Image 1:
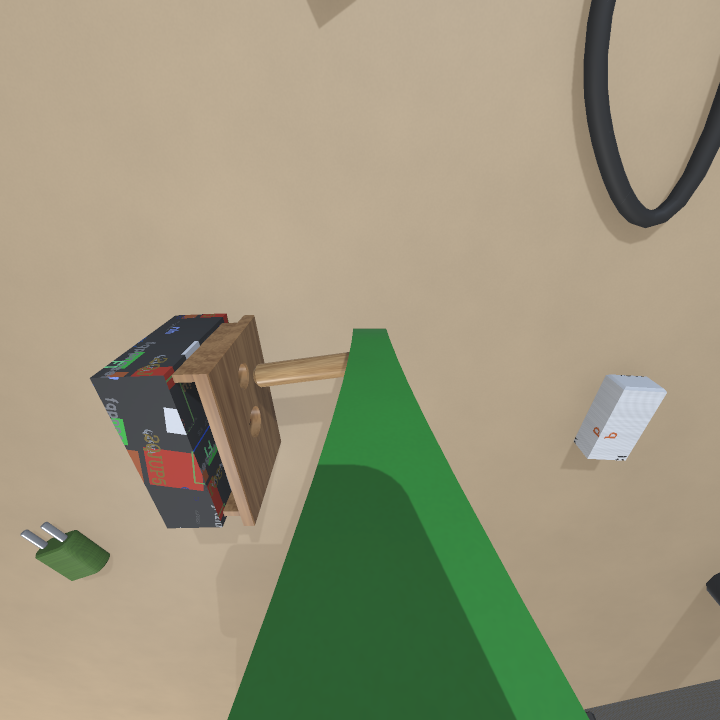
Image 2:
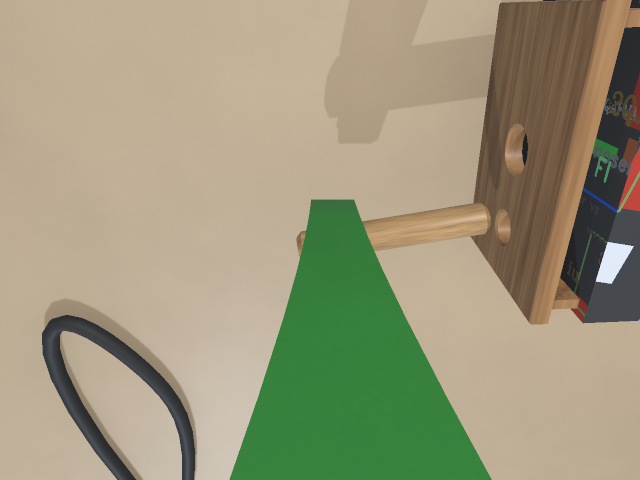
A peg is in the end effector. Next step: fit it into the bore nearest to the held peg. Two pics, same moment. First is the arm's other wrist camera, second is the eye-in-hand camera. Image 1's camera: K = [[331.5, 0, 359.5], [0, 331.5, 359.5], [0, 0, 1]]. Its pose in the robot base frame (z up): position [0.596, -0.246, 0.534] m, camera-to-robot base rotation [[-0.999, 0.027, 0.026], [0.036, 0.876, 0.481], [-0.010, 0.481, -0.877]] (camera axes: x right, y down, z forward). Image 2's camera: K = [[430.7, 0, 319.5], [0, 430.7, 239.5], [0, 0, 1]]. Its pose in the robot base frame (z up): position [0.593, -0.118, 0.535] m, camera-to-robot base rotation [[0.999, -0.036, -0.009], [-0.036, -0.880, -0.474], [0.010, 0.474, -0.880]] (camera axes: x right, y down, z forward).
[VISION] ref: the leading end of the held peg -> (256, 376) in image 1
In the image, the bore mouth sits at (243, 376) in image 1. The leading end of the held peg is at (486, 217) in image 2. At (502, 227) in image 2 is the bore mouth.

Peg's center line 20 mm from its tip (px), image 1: (303, 370)
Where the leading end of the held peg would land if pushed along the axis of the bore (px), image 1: (247, 376)
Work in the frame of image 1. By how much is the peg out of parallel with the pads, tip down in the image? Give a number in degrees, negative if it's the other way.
+9
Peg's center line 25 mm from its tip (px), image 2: (404, 230)
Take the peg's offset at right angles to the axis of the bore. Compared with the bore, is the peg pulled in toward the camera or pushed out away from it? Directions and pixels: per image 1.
Pushed out
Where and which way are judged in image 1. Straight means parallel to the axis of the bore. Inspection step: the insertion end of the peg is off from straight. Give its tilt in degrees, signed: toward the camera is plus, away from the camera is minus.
-5°
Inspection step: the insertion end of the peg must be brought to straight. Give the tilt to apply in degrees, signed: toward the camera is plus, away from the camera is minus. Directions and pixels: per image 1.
5°
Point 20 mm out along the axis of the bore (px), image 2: (435, 230)
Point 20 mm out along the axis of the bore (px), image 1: (293, 374)
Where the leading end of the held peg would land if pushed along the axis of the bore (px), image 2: (499, 216)
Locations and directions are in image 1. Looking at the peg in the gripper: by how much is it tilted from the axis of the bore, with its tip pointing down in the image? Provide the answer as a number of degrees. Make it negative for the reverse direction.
+5
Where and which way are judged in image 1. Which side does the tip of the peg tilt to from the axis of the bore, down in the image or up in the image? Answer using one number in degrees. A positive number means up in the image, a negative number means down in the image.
-5
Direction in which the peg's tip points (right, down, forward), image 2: [0.99, -0.16, -0.05]
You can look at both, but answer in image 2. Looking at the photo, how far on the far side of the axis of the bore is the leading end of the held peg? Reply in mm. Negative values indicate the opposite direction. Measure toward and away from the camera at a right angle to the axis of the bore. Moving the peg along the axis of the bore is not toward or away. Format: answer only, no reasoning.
+2
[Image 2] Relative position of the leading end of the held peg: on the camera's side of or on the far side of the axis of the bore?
Far side
